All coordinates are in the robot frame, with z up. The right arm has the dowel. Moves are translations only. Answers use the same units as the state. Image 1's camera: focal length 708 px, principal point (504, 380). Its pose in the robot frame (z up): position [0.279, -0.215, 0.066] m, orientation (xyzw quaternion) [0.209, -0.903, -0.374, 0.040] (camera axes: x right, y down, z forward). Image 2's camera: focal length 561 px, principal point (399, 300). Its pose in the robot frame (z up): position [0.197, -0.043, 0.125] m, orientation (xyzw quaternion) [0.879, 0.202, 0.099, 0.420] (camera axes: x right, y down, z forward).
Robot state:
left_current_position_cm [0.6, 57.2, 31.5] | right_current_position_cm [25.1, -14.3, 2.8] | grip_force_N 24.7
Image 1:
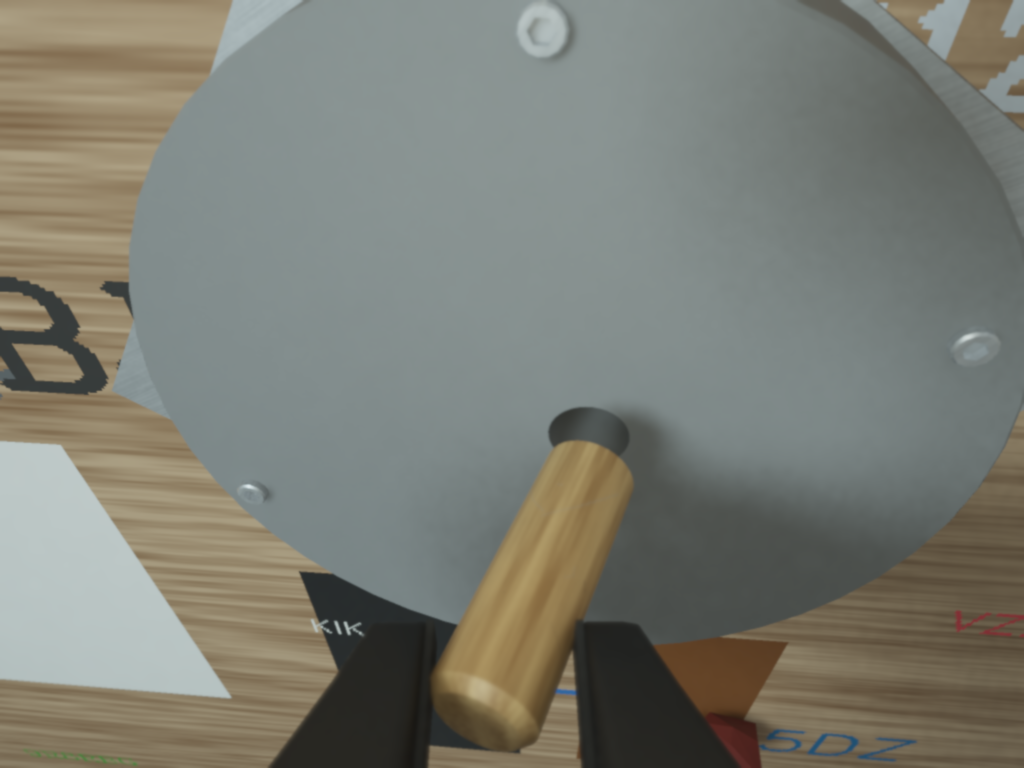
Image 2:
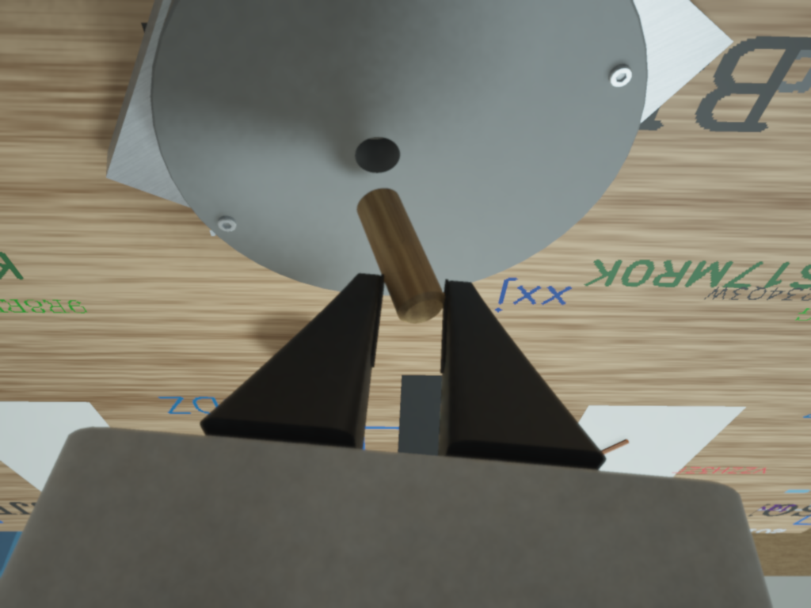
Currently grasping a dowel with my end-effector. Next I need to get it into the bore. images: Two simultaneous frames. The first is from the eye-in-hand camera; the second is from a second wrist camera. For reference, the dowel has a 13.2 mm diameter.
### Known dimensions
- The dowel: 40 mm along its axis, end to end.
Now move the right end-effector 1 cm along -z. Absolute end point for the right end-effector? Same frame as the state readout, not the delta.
[25.1, -14.3, 1.8]
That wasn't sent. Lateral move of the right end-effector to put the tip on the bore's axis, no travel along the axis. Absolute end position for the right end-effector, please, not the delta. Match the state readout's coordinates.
[24.9, -13.7, 2.8]
